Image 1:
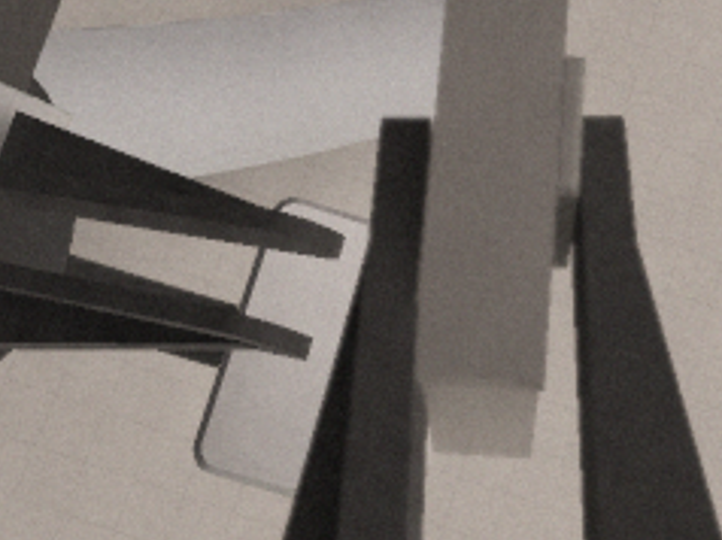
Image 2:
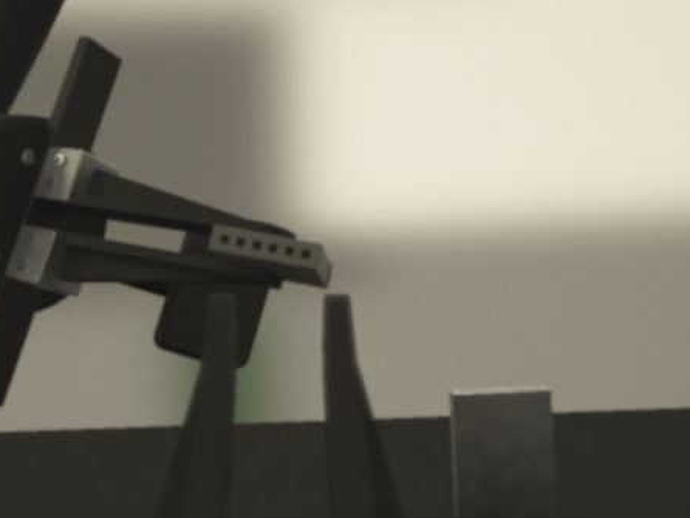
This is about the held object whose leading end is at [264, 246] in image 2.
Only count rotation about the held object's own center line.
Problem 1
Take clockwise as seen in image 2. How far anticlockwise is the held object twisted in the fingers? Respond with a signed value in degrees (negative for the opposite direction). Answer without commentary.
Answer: 4
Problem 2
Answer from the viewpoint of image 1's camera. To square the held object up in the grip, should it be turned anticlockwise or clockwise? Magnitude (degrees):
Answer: 4 degrees anticlockwise
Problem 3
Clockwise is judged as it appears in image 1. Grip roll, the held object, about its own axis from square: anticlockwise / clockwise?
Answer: clockwise
